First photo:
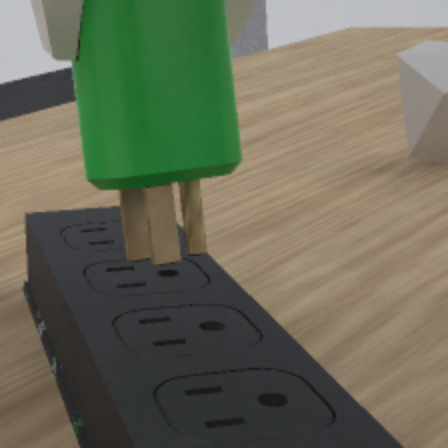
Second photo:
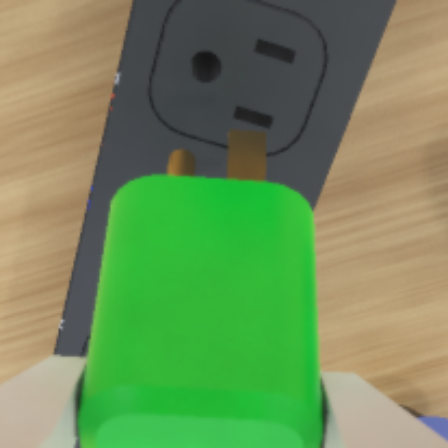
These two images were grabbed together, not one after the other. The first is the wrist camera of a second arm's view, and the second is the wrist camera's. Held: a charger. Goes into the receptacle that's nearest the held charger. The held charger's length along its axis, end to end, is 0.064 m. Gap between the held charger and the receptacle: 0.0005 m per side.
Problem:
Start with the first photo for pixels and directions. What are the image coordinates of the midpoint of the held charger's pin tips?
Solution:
(174, 258)
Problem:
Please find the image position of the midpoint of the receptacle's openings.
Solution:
(185, 328)
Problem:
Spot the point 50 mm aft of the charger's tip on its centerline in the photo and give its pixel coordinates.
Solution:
(147, 32)
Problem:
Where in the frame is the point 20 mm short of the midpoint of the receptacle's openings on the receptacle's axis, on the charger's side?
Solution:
(185, 240)
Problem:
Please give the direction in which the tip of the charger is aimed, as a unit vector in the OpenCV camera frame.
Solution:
[0.12, 0.99, 0.09]
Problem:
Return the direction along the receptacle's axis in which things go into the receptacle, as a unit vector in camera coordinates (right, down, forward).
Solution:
[0.03, 0.96, 0.28]
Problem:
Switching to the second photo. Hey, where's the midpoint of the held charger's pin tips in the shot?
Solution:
(215, 160)
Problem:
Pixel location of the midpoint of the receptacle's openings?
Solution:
(237, 76)
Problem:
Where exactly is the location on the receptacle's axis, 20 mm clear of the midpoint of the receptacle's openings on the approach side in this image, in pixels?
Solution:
(235, 123)
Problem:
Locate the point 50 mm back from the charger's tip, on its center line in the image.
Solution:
(203, 381)
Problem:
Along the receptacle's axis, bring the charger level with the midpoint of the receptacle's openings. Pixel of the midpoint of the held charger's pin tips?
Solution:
(217, 131)
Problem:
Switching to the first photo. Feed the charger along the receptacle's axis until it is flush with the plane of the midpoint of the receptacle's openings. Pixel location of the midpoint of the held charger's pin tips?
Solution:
(174, 310)
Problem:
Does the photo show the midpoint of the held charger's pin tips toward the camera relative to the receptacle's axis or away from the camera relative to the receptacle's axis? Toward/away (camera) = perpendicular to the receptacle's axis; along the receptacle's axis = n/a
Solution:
away
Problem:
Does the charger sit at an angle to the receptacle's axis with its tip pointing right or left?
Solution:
right
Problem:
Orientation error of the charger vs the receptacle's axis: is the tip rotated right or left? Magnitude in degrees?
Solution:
right, 6 degrees
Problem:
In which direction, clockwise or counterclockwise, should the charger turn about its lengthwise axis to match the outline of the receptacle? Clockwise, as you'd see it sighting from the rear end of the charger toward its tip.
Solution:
clockwise
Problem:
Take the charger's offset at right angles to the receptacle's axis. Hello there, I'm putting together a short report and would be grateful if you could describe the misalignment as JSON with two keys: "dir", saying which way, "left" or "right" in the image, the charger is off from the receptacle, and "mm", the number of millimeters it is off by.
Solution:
{"dir": "left", "mm": 3}
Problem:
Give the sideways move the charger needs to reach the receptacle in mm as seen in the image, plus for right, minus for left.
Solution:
+3 mm
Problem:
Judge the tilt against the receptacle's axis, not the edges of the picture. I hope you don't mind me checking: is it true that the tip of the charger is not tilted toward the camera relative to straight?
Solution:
No
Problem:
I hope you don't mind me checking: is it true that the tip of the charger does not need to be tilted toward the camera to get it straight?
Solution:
Yes
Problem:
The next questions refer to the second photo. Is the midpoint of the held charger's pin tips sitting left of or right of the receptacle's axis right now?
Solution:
left
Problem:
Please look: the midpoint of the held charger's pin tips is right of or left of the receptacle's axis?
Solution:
left
